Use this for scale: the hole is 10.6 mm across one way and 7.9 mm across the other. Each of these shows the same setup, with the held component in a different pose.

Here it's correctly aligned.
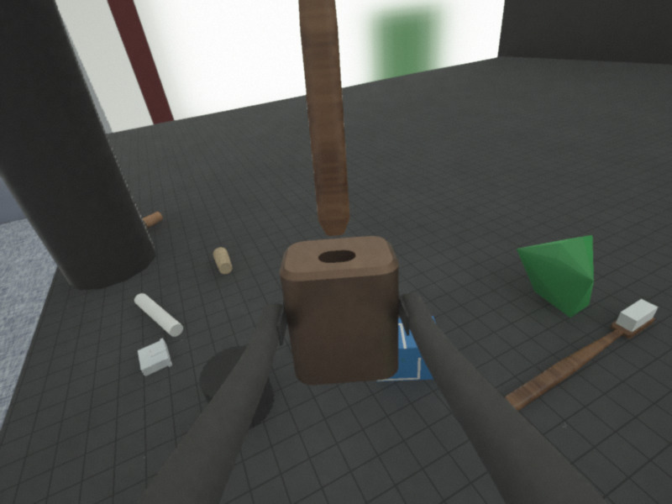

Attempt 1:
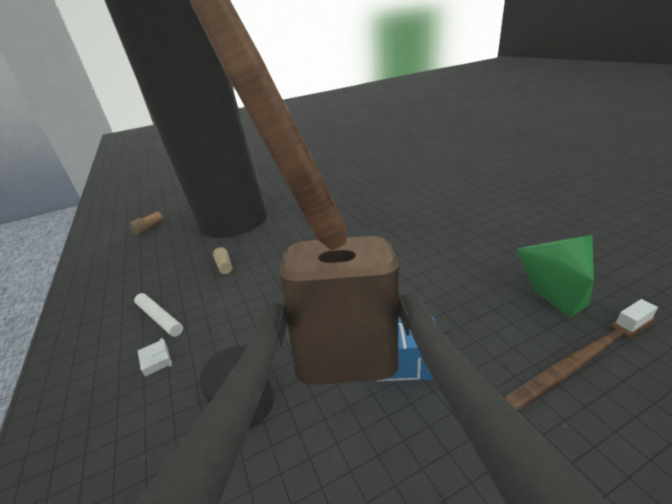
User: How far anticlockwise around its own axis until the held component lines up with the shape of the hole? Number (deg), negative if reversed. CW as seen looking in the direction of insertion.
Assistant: 2
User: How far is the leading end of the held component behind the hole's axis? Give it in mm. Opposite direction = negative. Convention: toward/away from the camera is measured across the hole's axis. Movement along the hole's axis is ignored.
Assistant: -1.3

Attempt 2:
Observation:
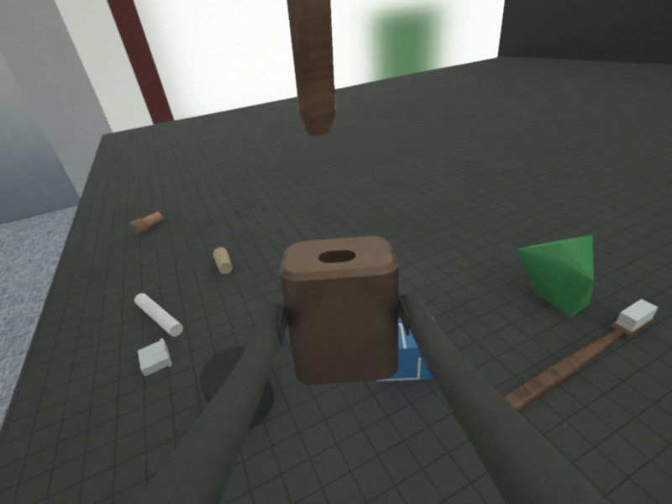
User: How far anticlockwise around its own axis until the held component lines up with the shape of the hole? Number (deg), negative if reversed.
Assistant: -28
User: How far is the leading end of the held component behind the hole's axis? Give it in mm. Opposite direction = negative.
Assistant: -5.0

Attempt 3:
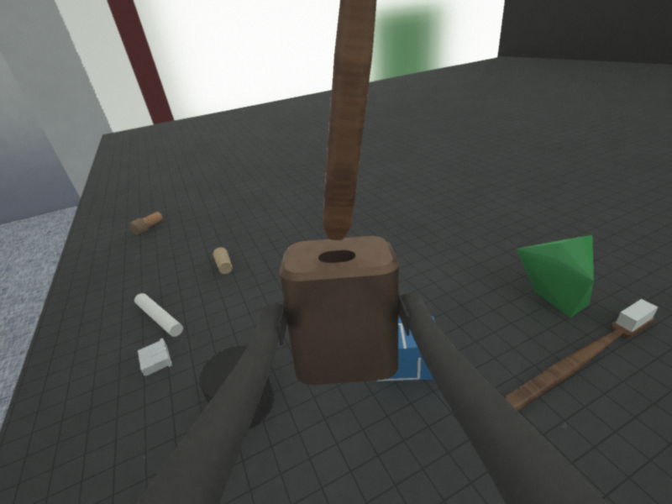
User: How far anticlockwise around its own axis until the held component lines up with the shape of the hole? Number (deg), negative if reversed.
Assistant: -1
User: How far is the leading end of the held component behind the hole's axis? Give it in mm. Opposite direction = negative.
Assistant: 7.6

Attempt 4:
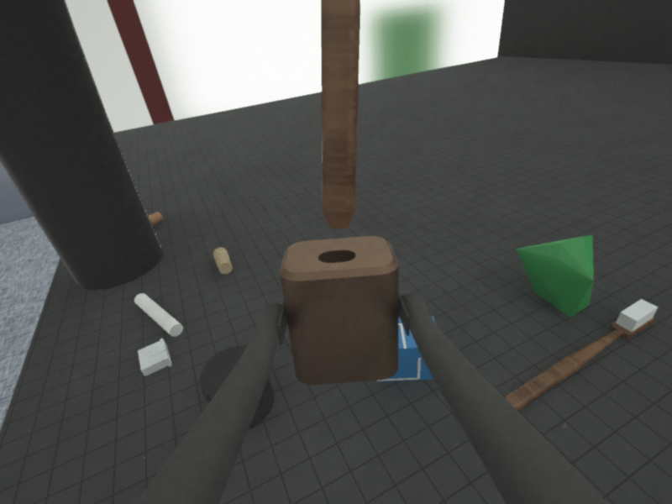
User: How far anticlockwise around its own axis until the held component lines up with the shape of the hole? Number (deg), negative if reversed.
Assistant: 13
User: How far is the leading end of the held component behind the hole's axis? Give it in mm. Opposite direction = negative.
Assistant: -2.1

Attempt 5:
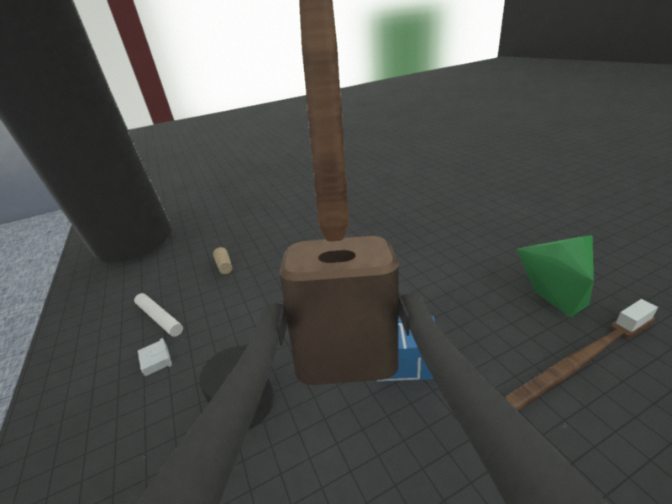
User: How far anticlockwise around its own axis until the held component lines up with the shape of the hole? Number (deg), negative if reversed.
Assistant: 2
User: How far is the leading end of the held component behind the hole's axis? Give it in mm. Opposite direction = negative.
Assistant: 3.7

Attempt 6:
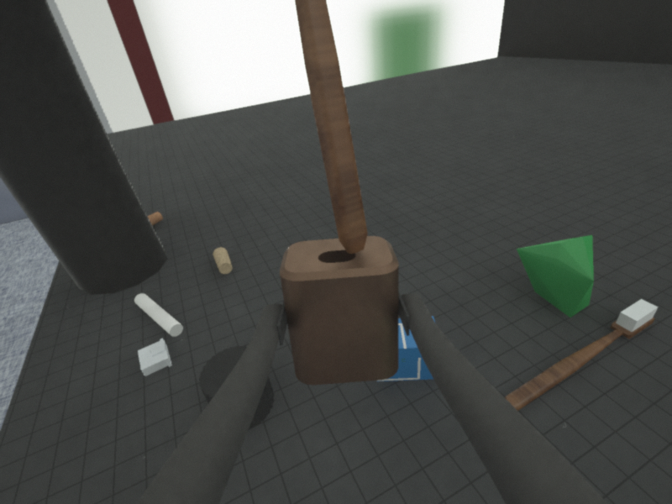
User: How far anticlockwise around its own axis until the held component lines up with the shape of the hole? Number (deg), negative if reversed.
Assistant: -28
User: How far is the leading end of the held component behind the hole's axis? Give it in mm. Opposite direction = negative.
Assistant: 1.6
